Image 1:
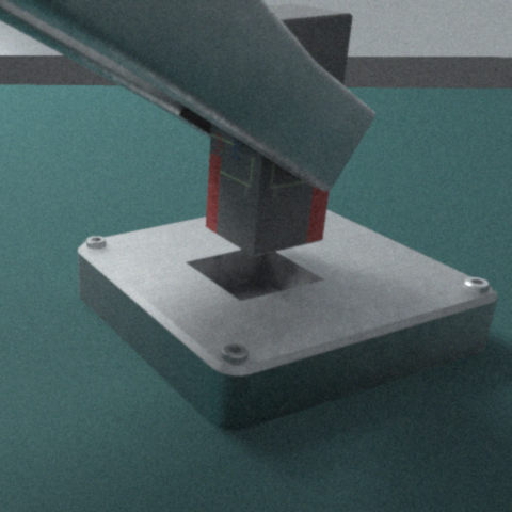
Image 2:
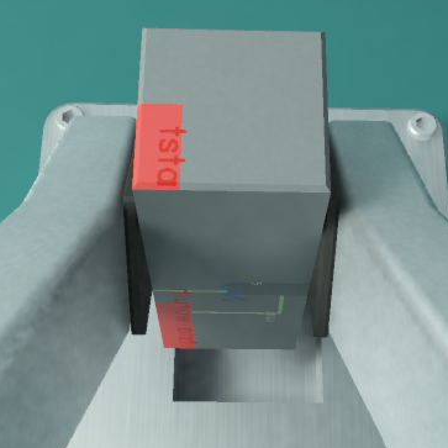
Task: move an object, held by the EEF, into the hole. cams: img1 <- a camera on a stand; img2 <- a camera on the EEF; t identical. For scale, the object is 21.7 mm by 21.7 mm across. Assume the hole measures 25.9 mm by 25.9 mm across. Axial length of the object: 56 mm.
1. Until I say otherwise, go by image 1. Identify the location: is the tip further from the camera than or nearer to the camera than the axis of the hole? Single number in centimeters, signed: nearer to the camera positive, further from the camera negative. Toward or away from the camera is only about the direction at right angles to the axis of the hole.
-0.55
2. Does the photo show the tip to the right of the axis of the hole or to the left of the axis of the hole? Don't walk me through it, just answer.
right
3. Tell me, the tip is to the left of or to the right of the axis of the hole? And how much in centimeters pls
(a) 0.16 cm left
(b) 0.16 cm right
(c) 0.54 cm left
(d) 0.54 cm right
b
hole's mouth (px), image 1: [253, 270]
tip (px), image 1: [262, 235]
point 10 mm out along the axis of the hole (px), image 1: [256, 235]
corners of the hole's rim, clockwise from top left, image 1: [185, 262], [263, 244], [324, 279], [240, 301]
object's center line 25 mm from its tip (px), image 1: [271, 142]
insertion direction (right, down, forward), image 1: [0.02, 0.88, 0.48]
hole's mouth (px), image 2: [248, 331]
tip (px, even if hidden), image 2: [230, 289]
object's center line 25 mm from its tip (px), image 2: [231, 224]
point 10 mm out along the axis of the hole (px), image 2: [249, 311]
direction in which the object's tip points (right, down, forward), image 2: [-0.03, 0.38, 0.92]
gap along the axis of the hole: 0.81 cm
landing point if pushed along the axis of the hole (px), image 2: [230, 306]
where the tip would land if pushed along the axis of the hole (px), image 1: [259, 262]
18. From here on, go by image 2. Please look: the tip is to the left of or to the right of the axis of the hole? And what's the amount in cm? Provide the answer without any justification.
0.34 cm left
